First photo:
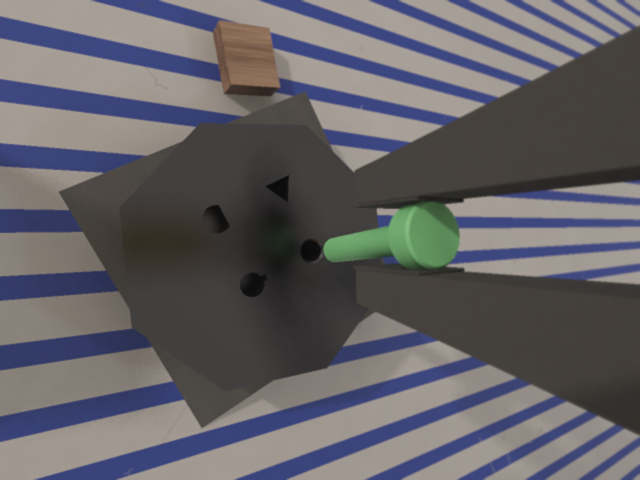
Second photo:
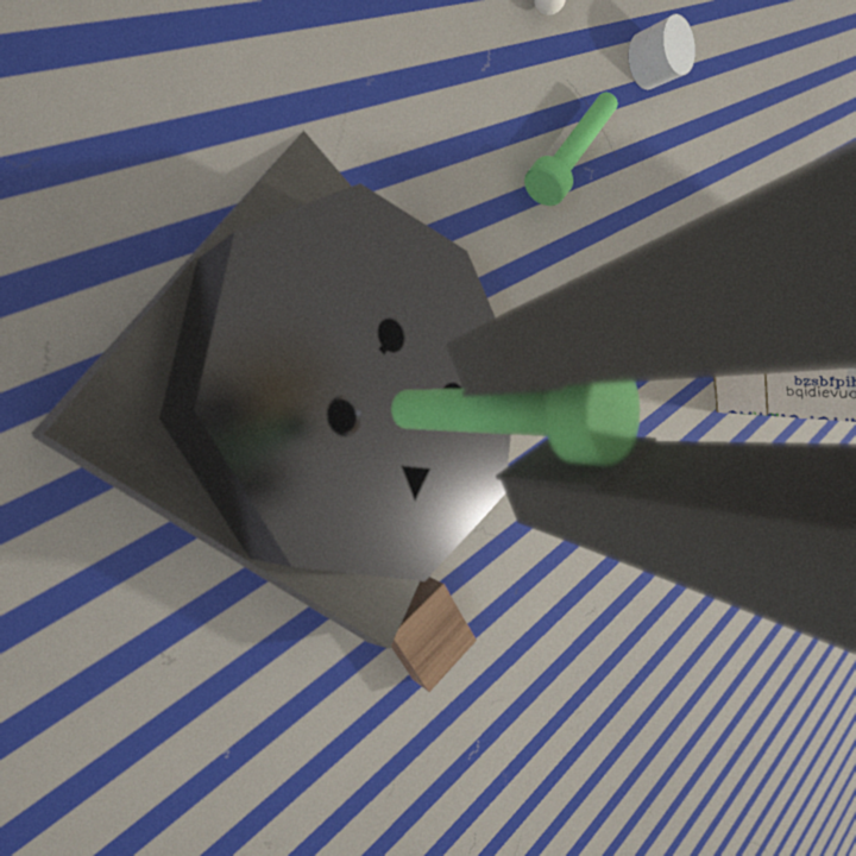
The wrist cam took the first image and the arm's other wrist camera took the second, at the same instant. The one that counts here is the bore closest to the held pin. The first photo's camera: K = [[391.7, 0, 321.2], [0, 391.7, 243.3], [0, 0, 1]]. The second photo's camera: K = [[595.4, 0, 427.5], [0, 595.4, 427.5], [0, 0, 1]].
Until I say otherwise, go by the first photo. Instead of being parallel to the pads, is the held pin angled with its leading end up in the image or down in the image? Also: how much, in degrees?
Down, 5°

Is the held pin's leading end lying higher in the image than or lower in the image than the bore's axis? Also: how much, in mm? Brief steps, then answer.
Leading end at (333, 250), bore at (311, 250)
Gap along the axis ≈ 17.7 mm
Pushed straight in, it lands at (311, 249)
Its miss has a component of 1.8 px up in the image
Scale that way ≈ 3.18 px/mm
Offset = 1.8 / 3.18 = 0.6 mm
=> Higher, 0.6 mm

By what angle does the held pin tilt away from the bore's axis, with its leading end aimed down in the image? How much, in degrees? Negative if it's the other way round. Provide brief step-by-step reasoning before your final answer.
Leading end at (333, 250)
30 mm back along its center line: (401, 239)
If it were straight, that would be at (392, 253)
The difference has a component of 14.2 px up in the image
At about 4.95 px/mm, that's 14.2 / 4.95 = 2.9 mm
Its rear end leans asin(2.9 / 30) = 6° that way, so its leading end points down in the image
=> 6

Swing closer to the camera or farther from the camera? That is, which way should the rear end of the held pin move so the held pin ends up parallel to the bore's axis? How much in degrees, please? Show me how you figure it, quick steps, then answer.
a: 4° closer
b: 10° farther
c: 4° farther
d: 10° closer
Leading end at (333, 250)
30 mm back along its center line: (401, 239)
If it were straight, that would be at (392, 253)
The difference has a component of 8.1 px farther from the camera
At about 4.26 px/mm, that's 8.1 / 4.26 = 1.9 mm
Its rear end leans asin(1.9 / 30) = 4° that way, so its leading end points closer to the camera
=> a

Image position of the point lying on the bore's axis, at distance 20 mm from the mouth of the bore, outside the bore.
(337, 252)

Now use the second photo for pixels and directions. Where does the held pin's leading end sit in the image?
(405, 409)

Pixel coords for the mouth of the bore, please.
(344, 416)

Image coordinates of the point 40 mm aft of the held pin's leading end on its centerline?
(614, 413)

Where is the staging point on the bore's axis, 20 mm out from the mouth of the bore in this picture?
(412, 405)

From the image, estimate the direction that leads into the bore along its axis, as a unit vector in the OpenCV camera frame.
[-0.67, 0.08, 0.73]

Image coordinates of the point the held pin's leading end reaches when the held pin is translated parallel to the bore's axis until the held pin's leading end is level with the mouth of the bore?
(346, 418)
